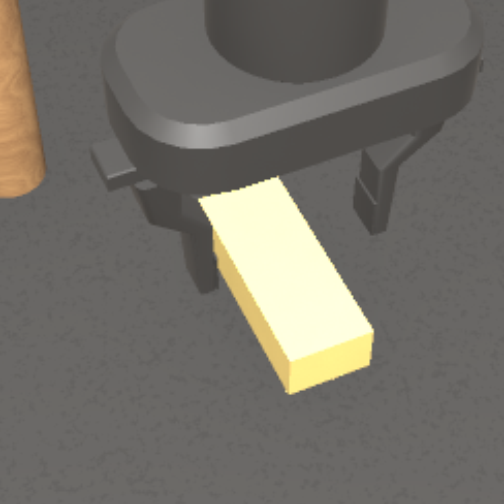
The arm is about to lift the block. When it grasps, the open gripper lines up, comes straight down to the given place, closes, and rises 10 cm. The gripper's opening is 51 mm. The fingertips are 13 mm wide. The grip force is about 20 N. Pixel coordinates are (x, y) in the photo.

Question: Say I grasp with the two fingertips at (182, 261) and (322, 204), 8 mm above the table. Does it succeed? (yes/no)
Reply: yes
